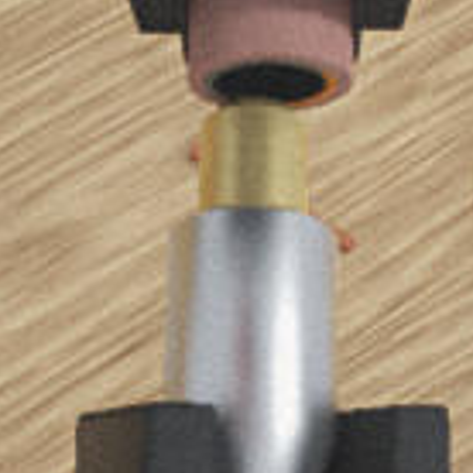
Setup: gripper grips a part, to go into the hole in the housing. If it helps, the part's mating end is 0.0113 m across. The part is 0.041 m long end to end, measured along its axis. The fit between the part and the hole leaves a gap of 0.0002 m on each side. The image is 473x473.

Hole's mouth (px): [270, 84]
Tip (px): [254, 113]
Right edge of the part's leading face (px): [291, 114]
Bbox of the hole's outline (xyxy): [212, 63, 327, 104]
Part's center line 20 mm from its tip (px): [251, 294]
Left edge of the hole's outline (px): [212, 84]
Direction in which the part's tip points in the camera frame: [0.01, -0.94, 0.33]
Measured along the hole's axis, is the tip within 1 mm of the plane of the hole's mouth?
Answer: Yes
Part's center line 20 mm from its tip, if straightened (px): [254, 299]
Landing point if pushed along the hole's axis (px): [254, 106]
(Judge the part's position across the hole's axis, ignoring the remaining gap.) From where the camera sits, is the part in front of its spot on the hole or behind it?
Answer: behind
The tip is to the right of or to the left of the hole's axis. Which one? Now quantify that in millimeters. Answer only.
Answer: 1.6 mm left
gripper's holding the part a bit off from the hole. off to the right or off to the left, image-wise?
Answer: to the left
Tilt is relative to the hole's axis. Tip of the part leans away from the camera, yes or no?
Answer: Yes
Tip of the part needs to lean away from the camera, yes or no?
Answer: No
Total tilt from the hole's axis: 6°
